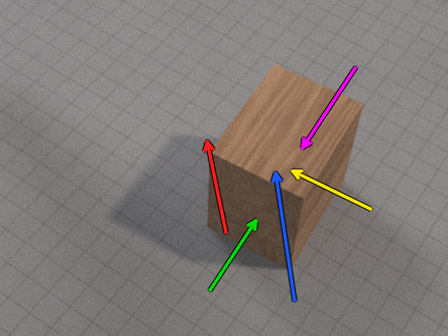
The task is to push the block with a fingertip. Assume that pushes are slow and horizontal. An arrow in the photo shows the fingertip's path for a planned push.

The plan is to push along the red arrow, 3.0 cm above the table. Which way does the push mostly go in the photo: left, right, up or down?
up

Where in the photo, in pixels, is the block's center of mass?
[282, 167]

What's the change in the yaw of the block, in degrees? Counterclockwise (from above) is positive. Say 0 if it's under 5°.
-38
